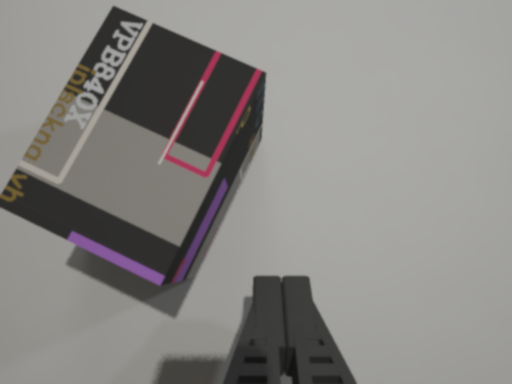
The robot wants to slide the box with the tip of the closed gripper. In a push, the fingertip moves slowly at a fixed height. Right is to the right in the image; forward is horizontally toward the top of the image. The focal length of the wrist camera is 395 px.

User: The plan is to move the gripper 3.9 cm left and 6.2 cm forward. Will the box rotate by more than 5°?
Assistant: Yes.

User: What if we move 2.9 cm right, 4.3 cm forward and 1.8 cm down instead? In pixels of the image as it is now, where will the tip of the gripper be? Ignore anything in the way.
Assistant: (344, 183)

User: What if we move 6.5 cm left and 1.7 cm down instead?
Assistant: (115, 288)

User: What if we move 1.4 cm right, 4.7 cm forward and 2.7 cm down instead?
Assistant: (306, 179)

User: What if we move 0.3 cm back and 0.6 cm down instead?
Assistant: (279, 297)

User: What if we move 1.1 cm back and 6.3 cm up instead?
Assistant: (303, 372)

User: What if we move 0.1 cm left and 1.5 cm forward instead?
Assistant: (278, 247)

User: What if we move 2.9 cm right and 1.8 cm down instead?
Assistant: (348, 287)
